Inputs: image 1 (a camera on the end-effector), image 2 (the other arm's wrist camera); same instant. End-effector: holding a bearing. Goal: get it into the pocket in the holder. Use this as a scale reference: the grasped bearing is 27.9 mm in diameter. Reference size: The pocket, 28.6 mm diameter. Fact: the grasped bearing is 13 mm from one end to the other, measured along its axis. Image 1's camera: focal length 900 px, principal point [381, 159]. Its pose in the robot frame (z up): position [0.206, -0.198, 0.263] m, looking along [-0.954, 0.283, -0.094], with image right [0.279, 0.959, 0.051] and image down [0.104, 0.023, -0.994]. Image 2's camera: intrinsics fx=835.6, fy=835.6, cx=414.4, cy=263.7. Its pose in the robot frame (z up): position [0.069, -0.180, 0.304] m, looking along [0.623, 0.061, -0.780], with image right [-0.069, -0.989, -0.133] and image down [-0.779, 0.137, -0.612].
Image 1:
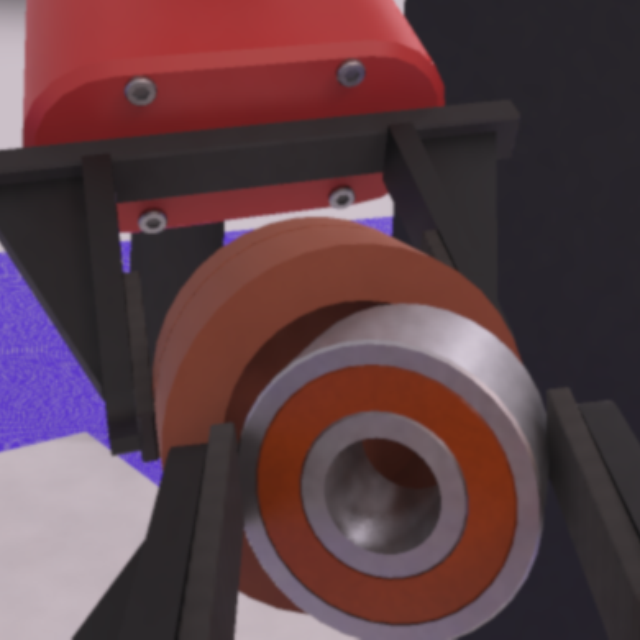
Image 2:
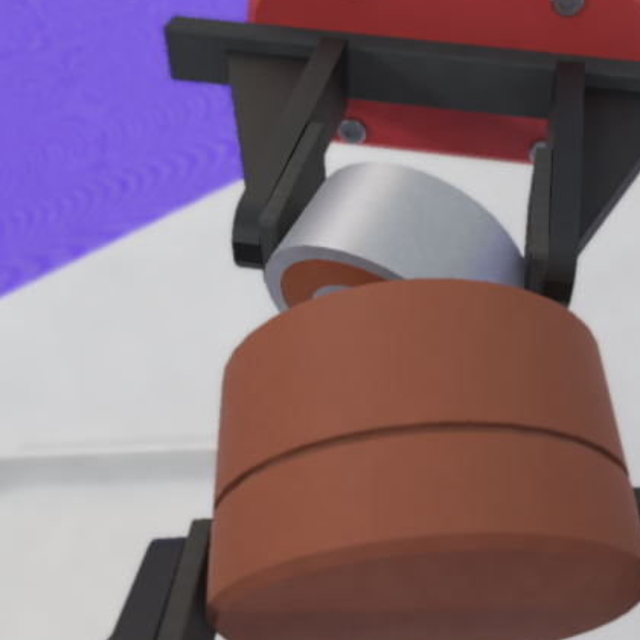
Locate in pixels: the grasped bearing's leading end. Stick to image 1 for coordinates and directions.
[411, 438]
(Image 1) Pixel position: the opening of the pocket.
[355, 431]
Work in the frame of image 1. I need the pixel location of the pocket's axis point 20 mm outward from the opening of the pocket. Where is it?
[414, 512]
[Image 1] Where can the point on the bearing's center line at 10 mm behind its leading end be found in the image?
[389, 481]
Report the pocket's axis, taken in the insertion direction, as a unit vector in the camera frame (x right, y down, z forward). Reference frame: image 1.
[-0.28, -0.07, 0.96]
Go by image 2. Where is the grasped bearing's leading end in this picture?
[371, 330]
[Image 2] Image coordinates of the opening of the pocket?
[413, 387]
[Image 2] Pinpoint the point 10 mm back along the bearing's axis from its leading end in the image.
[410, 264]
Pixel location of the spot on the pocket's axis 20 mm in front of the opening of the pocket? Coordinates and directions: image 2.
[401, 242]
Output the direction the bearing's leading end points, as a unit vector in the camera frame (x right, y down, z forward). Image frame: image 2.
[-0.43, 0.74, -0.52]
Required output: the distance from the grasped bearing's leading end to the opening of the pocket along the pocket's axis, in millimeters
7 mm
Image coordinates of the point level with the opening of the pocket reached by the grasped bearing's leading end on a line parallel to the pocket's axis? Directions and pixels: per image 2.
[374, 385]
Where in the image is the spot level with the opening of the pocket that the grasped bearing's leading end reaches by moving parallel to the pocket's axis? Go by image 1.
[391, 415]
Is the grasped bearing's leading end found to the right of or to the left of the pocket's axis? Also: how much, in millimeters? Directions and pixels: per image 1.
right, 4 mm
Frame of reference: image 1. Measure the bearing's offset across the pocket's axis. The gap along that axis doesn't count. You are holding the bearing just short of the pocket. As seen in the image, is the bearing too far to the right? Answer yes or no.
Yes
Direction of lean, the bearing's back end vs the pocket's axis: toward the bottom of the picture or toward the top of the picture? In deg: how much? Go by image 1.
down, 1.2 degrees
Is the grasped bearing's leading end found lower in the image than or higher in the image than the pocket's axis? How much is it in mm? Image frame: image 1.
higher, 1 mm
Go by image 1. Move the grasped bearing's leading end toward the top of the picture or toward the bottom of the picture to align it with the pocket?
down
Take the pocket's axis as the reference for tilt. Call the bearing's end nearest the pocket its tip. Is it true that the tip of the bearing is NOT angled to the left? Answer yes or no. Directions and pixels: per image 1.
yes
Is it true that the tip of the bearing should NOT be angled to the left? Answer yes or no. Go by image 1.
no
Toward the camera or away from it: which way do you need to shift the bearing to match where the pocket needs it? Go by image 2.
Away
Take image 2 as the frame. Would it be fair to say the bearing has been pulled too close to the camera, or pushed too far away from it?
pulled
